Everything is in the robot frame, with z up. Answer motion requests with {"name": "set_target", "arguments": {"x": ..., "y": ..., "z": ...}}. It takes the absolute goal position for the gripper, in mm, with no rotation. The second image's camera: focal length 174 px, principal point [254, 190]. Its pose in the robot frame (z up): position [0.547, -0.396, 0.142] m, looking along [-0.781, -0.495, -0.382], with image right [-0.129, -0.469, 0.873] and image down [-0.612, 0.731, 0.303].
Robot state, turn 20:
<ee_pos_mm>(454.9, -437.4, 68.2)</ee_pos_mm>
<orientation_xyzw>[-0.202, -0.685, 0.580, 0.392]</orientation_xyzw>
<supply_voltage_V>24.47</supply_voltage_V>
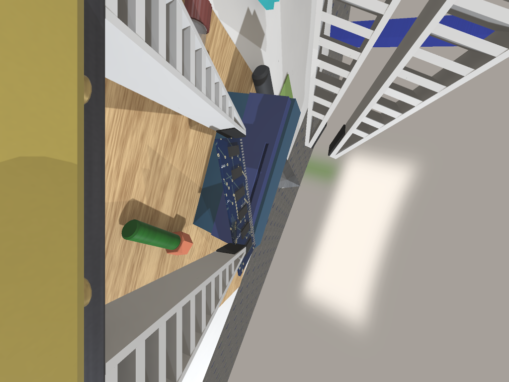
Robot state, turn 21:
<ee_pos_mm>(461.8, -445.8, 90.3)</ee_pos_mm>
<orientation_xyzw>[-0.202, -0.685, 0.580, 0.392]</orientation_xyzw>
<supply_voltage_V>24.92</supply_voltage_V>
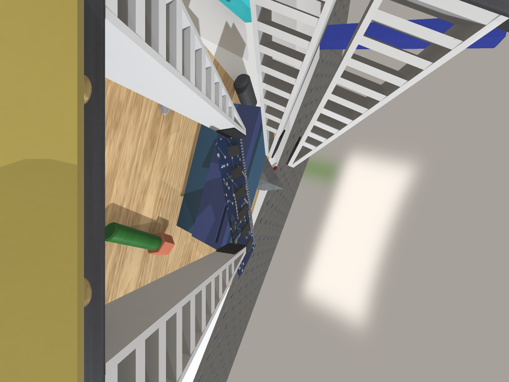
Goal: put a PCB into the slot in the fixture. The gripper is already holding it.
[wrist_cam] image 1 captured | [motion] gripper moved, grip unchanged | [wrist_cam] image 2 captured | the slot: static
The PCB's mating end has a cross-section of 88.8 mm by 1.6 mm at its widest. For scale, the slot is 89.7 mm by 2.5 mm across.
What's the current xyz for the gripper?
(461.8, -445.8, 90.3)
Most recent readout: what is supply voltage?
24.92 V
